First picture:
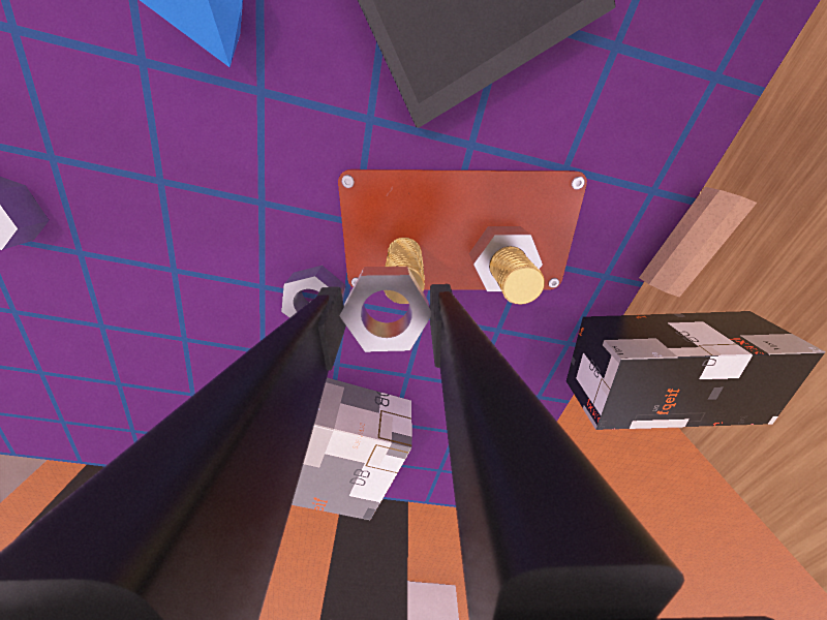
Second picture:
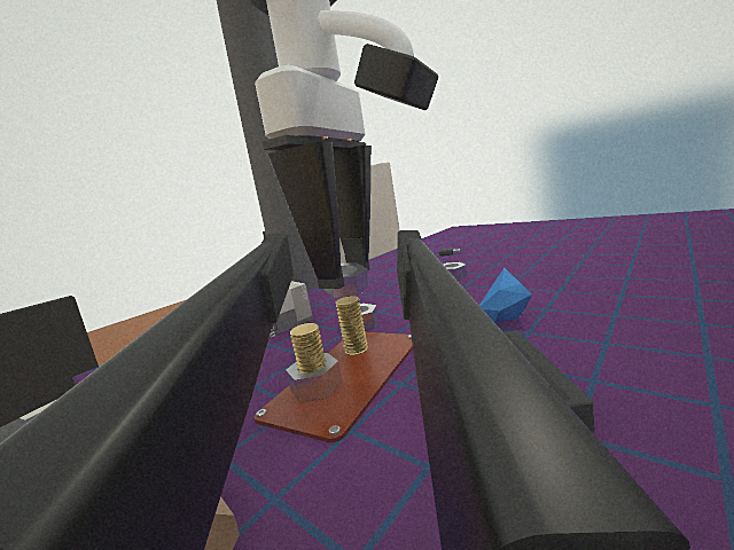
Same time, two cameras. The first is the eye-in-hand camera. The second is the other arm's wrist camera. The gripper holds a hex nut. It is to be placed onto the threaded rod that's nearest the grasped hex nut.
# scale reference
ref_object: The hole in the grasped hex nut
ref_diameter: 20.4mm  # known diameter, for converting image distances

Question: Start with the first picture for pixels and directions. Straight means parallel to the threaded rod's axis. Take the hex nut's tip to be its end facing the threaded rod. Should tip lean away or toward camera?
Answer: toward
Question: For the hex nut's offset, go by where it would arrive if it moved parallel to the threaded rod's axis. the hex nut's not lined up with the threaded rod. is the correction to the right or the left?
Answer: to the right
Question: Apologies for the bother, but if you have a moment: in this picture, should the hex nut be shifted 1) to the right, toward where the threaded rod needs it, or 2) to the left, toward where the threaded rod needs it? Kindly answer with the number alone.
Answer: 1
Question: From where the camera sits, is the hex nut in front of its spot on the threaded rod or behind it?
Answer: behind
